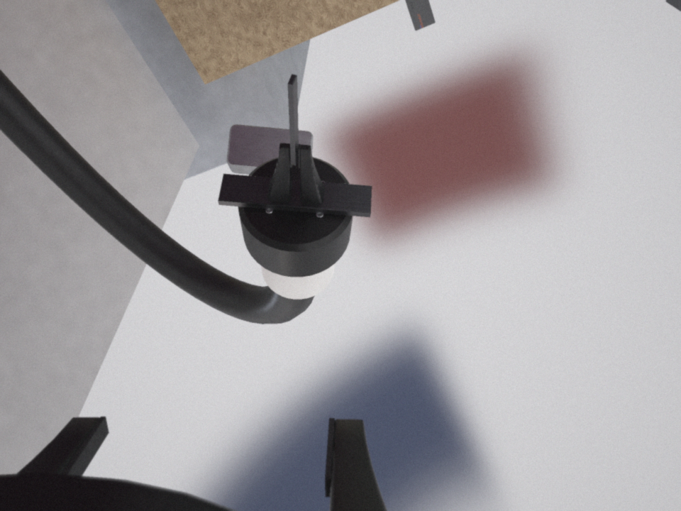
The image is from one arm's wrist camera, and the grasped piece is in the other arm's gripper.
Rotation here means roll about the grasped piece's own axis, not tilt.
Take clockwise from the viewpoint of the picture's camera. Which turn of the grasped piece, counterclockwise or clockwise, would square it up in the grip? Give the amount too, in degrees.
Counterclockwise, 11°

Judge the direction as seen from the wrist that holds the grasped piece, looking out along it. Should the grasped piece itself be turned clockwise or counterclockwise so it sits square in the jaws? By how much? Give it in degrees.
Clockwise, 11°
